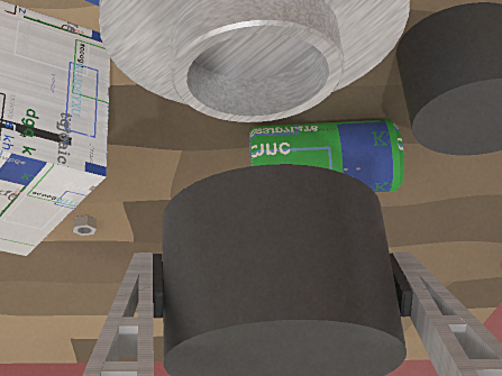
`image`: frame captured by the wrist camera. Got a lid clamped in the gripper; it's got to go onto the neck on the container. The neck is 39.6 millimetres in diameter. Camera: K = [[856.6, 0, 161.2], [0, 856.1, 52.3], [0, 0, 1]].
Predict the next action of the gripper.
It's lined up and straight, so guide it straight on.
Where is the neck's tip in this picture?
(257, 77)
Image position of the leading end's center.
(270, 217)
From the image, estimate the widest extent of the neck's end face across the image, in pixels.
167
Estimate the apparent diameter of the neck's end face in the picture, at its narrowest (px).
95
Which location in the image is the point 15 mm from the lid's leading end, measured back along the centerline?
(276, 288)
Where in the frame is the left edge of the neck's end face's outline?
(175, 84)
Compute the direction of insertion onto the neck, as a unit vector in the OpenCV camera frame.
[-0.01, -0.80, 0.60]
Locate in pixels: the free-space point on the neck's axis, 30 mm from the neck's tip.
(268, 195)
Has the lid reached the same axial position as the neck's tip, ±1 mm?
No
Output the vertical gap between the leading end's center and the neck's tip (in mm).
35.0
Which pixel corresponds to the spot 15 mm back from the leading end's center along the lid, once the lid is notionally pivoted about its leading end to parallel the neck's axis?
(276, 288)
